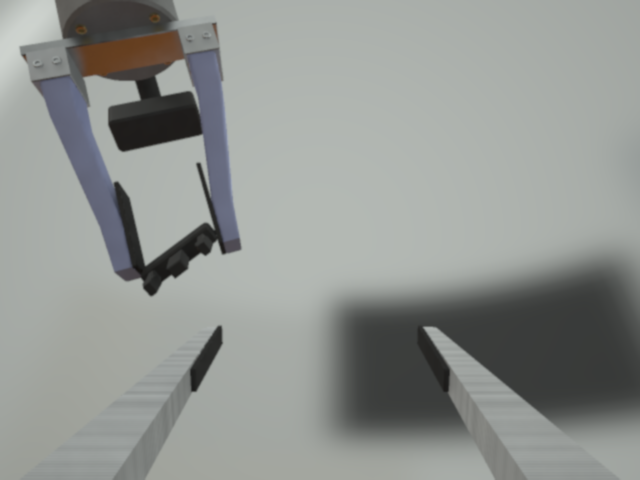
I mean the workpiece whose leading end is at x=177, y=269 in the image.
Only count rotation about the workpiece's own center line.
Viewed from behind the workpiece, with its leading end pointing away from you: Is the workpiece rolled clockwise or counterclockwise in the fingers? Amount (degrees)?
22° clockwise
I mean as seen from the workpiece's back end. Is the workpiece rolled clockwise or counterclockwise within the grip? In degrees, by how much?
22° clockwise
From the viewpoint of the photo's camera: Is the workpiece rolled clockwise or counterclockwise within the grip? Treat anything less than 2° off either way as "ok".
Counterclockwise
